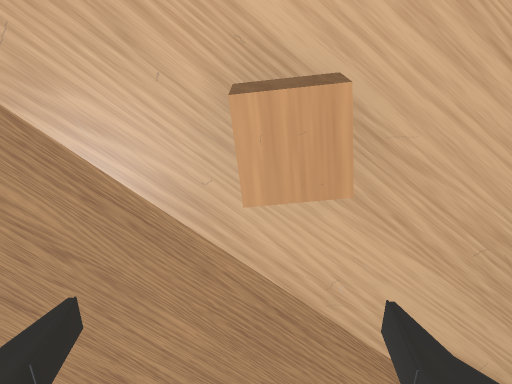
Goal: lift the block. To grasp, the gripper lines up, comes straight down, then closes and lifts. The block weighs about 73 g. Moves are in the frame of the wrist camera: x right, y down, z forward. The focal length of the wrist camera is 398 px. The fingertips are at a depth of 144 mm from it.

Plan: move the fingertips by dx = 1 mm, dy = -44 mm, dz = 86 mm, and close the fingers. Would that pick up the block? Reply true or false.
false
